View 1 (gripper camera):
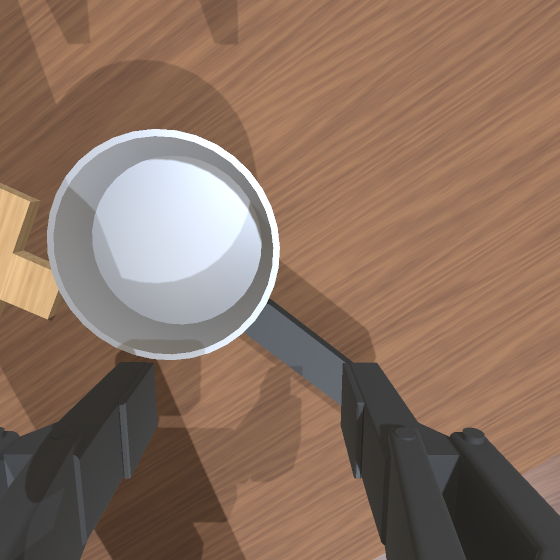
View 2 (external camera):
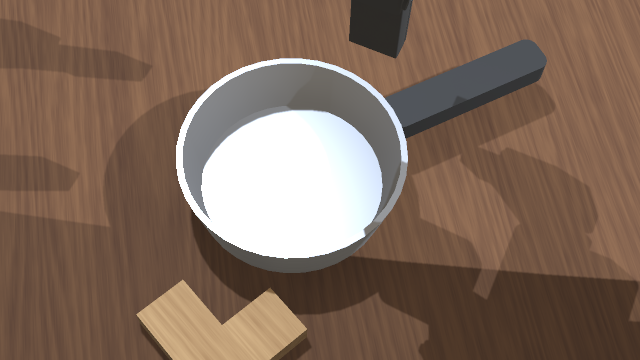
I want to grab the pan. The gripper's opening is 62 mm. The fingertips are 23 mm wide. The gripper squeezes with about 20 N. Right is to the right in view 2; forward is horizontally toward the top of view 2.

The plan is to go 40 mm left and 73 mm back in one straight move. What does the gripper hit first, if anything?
Nothing
